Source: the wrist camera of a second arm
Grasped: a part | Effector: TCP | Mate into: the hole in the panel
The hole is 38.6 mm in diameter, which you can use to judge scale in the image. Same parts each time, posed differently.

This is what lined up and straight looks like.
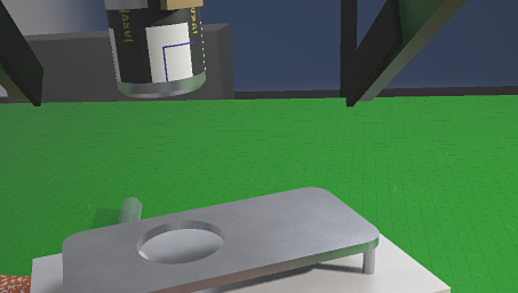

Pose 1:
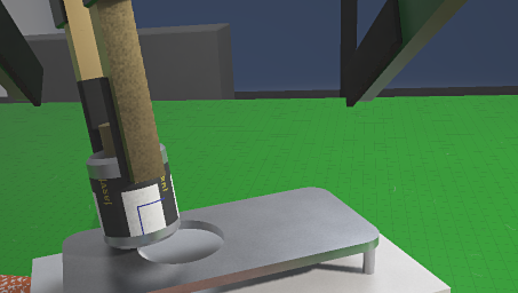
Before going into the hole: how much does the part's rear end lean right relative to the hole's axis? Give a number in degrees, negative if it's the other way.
-3.9

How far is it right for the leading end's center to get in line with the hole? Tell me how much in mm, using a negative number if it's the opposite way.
15.9
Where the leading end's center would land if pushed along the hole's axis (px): (144, 240)

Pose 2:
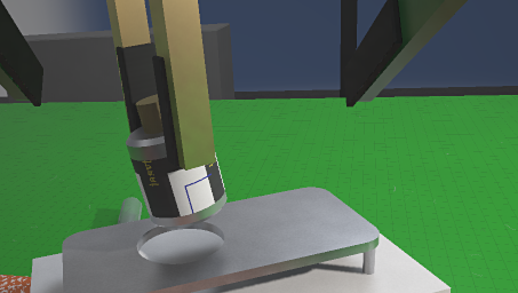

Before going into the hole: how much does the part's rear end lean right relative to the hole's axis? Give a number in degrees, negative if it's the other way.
-9.4

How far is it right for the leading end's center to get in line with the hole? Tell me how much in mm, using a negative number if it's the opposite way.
-5.3
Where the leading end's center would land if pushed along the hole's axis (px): (192, 237)

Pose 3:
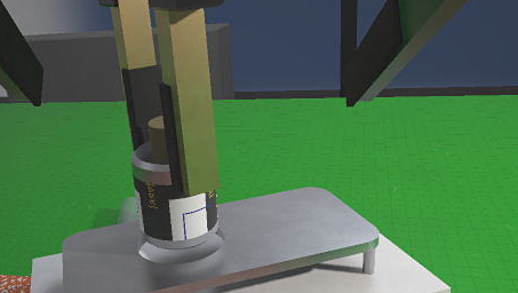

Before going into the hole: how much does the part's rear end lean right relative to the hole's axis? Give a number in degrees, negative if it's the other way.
1.3

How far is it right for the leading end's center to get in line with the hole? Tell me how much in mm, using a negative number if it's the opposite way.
0.0
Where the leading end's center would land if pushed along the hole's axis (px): (180, 237)

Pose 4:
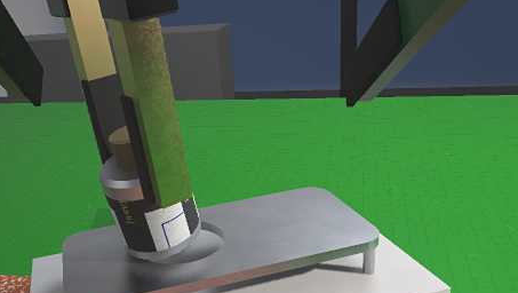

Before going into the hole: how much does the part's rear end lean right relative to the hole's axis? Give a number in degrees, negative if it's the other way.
-8.5

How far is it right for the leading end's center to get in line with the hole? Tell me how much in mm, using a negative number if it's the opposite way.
7.2
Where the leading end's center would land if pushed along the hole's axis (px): (164, 243)
